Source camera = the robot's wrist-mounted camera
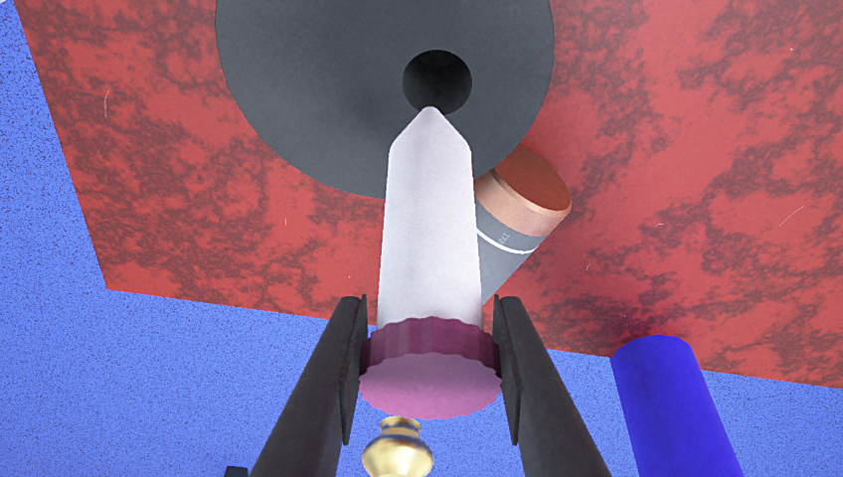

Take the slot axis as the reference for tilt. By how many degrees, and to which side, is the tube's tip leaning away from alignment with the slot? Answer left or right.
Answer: 2 degrees, left

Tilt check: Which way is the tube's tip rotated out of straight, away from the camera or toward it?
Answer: The tip is rotated 7° toward the camera.

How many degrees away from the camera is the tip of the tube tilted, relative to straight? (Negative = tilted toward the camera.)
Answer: -7°

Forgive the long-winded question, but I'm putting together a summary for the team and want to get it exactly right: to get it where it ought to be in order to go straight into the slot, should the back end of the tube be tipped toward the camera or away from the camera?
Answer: Toward

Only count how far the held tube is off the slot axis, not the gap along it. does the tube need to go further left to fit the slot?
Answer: no

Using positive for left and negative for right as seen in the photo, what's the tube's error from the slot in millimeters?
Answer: +2 mm

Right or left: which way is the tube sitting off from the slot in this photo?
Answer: left
